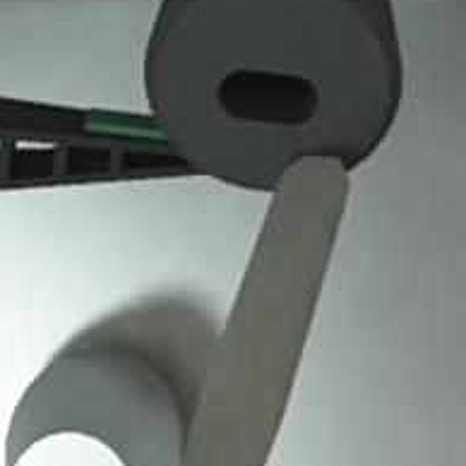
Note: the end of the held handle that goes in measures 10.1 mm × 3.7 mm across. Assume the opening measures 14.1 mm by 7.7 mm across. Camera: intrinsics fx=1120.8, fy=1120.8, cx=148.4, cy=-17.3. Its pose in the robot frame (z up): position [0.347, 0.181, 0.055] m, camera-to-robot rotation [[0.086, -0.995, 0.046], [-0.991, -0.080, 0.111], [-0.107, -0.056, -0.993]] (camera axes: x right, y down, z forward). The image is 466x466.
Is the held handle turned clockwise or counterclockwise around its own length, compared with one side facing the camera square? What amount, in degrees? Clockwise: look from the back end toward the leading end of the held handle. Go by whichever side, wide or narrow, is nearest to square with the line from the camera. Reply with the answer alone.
Counterclockwise, 23°
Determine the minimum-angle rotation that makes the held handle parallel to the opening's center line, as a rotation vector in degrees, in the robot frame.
[11, 15, 5]
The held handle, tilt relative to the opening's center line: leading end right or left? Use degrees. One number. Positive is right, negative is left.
+13
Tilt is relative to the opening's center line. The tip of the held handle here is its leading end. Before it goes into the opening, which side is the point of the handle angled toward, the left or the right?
It's angled toward the right.
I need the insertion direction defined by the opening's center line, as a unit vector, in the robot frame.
[0.40, 0.00, -0.92]
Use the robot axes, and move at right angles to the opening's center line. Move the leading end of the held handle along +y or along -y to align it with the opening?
+y
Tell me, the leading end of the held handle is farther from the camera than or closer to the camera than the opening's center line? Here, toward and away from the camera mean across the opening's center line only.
Farther
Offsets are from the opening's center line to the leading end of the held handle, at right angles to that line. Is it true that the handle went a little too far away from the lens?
Yes
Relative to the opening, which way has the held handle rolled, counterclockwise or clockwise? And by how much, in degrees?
Counterclockwise, 15°
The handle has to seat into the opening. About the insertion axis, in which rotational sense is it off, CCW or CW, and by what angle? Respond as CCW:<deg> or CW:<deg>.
CCW:15
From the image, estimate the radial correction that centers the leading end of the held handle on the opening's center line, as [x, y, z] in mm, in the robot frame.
[8.0, 8.2, 3.4]
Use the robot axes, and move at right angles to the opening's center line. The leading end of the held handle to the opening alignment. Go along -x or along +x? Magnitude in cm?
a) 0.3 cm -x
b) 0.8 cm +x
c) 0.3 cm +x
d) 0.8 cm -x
b
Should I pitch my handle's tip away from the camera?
Yes.
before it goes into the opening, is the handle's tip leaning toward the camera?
yes
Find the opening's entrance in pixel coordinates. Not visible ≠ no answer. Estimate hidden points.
(267, 97)
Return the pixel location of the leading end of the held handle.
(321, 162)
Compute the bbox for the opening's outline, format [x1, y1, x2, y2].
[217, 70, 318, 124]
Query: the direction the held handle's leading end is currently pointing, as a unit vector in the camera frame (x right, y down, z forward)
[0.34, -0.55, 0.77]
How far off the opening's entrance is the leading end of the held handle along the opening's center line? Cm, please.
0.1 cm
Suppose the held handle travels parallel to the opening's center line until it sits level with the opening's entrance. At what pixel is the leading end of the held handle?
(321, 157)
